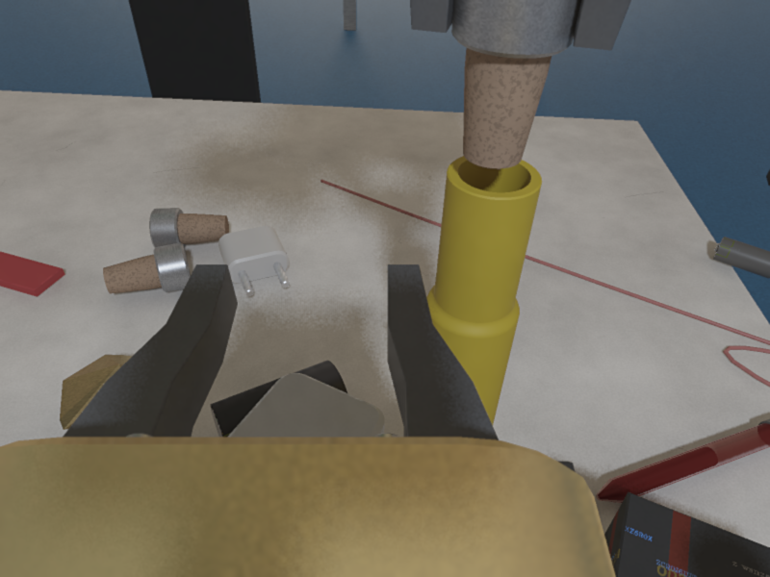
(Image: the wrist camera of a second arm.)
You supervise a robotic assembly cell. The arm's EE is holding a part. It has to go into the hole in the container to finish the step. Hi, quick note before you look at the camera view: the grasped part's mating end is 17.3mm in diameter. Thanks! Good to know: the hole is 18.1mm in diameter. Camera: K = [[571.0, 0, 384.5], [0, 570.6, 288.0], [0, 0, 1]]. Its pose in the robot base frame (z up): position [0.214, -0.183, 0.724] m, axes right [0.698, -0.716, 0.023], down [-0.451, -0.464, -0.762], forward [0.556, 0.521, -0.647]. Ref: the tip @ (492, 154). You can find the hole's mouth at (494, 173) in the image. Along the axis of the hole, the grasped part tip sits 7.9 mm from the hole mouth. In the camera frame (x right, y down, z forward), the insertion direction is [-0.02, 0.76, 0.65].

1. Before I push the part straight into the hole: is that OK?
Not yet. Shift the part 1.2 mm right and 5.7 mm away from the camera. Then guide it straight in.
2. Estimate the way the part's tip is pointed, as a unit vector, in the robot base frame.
[-0.01, 0.00, -1.00]
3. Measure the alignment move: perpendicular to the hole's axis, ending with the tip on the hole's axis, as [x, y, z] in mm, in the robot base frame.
[5.5, 2.0, 0.0]
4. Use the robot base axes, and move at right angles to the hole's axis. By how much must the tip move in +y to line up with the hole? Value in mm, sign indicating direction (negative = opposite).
2.0
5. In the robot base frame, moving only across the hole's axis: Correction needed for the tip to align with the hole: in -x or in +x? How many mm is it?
+x, 5.5 mm
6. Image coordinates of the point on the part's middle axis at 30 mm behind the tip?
(514, 15)
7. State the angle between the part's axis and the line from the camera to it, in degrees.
64 degrees
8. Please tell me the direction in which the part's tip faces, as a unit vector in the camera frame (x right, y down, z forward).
[-0.03, 0.77, 0.64]
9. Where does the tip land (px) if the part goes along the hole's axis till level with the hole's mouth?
(487, 184)
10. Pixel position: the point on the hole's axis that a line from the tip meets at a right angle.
(499, 144)
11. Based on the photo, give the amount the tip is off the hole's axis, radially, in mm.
5.9 mm
